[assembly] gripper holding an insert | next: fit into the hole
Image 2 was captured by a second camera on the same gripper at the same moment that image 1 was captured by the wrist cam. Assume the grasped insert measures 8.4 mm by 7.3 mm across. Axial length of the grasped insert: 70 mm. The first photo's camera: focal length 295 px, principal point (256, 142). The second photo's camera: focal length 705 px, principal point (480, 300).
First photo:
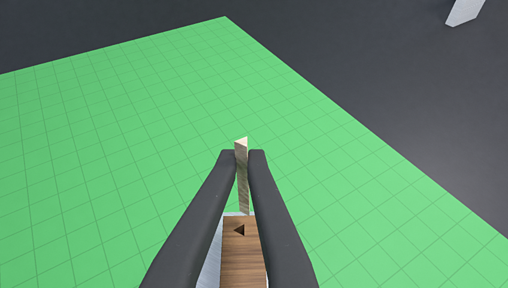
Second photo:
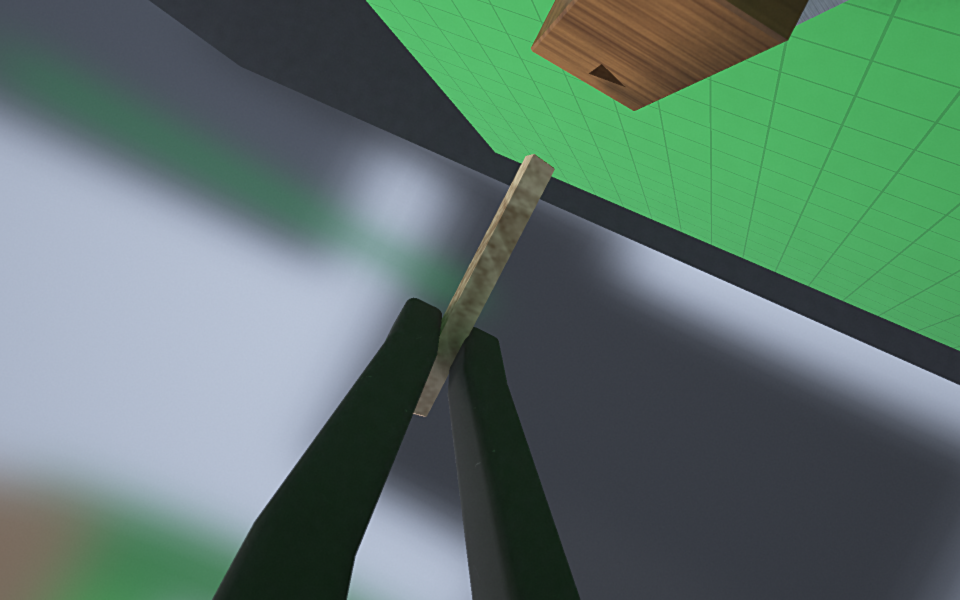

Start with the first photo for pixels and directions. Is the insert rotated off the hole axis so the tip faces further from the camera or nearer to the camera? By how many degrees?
nearer, 2.4°
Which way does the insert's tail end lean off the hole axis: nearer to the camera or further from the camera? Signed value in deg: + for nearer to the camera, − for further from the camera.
-2.4
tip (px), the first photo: (246, 211)
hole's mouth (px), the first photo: (240, 230)
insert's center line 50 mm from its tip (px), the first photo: (243, 165)
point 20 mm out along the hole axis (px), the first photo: (239, 217)
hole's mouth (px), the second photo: (605, 75)
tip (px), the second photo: (538, 159)
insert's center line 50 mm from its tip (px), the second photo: (445, 339)
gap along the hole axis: 25.4 mm
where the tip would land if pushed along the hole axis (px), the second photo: (585, 66)
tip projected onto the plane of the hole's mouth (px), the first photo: (247, 228)
